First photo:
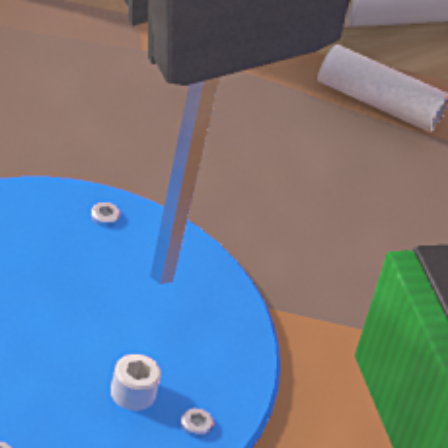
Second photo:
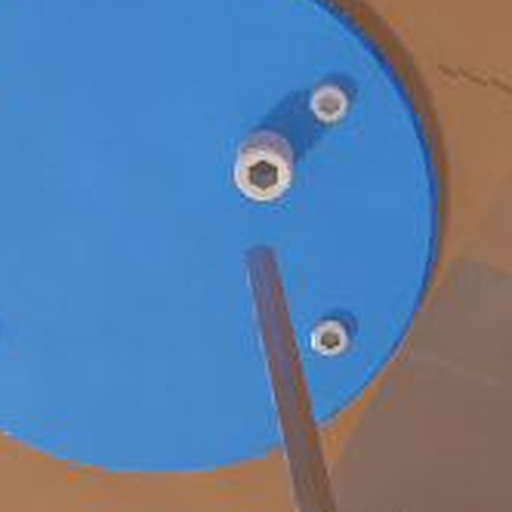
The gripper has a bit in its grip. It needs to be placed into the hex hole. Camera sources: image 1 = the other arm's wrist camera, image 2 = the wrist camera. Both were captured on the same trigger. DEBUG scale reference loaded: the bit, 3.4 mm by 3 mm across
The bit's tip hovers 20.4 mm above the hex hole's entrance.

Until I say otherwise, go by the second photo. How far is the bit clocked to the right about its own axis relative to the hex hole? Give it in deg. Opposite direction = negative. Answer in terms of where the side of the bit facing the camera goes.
0
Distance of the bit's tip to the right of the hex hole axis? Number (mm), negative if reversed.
1
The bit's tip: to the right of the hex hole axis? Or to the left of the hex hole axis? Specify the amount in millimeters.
Right, 1 mm
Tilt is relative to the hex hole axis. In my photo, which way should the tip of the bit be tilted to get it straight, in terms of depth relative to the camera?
Away from the camera
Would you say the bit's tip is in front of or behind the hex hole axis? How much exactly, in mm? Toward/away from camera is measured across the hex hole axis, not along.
0 mm
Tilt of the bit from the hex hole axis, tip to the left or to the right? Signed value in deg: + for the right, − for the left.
-10
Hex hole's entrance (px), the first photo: (138, 370)
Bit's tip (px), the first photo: (162, 274)
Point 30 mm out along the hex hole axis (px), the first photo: (176, 219)
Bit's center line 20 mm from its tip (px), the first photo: (181, 185)
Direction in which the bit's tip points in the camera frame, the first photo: [0.06, 0.50, 0.87]
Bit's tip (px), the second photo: (258, 257)
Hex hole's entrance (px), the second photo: (263, 175)
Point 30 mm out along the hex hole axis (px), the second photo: (248, 298)
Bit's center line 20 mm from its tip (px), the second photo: (284, 373)
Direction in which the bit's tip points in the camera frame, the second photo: [-0.16, -0.36, 0.92]
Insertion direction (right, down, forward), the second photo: [0.00, -0.26, 0.96]
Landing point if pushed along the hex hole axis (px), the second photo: (268, 177)
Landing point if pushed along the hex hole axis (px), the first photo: (138, 373)
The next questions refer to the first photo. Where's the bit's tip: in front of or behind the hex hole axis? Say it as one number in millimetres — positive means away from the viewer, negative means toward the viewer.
-1
